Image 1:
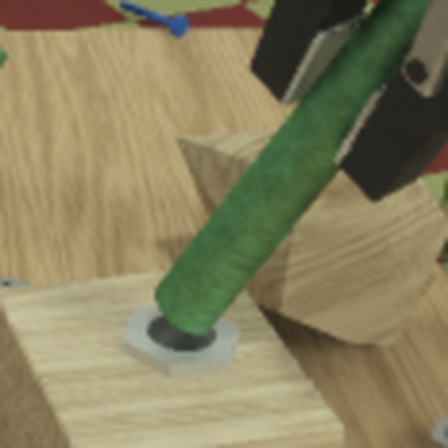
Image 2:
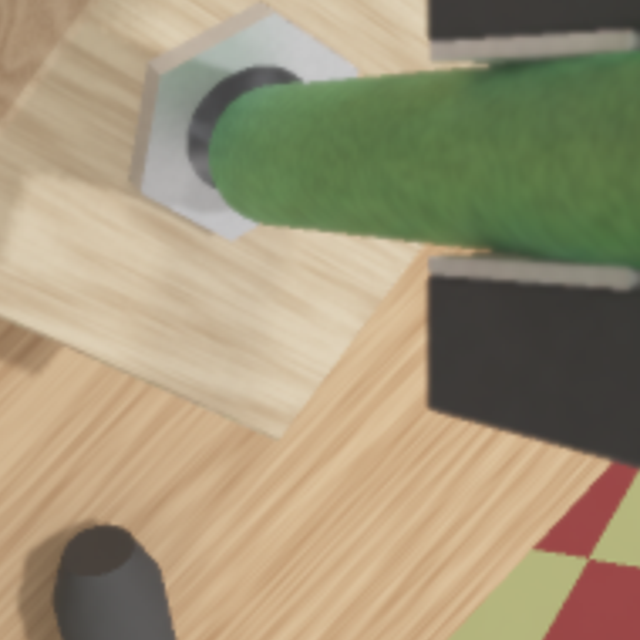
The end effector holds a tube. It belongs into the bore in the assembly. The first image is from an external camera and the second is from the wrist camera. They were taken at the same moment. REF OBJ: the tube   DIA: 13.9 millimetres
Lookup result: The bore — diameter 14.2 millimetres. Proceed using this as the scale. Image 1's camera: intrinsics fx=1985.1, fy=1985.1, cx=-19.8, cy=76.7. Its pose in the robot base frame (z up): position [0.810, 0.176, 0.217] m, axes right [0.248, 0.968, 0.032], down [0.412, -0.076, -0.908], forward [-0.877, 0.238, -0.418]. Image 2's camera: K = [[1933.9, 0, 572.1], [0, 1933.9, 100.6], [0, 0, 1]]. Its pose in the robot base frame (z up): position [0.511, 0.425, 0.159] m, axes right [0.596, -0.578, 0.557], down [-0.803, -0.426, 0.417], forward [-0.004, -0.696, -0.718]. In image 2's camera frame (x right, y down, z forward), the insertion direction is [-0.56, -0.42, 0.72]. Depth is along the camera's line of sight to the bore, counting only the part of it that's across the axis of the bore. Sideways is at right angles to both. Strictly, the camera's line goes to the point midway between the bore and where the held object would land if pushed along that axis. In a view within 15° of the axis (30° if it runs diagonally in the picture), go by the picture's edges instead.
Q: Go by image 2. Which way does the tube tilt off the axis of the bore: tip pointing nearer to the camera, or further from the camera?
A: further
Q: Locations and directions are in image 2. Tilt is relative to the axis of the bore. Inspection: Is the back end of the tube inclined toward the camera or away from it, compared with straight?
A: The back end is inclined 25° toward the camera.
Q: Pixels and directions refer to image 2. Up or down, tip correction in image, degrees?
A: Up 12°
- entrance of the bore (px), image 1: (181, 332)
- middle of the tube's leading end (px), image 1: (183, 307)
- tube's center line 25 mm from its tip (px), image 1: (250, 224)
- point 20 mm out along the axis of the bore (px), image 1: (188, 246)
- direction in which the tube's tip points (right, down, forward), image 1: [-0.46, 0.71, 0.53]
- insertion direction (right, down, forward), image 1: [-0.03, 0.91, 0.42]
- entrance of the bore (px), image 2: (252, 129)
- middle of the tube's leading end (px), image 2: (277, 155)
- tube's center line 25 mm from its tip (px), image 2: (367, 156)
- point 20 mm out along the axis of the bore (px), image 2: (346, 221)
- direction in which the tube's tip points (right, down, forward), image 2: [-0.45, 0.02, 0.89]
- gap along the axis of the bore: 6 mm
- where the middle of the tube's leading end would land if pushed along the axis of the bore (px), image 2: (251, 129)
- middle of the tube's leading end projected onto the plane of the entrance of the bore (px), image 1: (181, 332)
